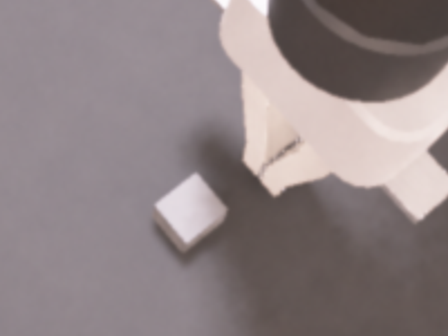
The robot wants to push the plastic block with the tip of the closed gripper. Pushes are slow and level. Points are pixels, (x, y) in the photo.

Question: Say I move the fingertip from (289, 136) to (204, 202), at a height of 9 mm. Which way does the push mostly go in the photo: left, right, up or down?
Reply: left

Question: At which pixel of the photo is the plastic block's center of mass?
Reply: (189, 213)

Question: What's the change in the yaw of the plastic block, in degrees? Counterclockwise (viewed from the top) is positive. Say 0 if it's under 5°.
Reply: 0
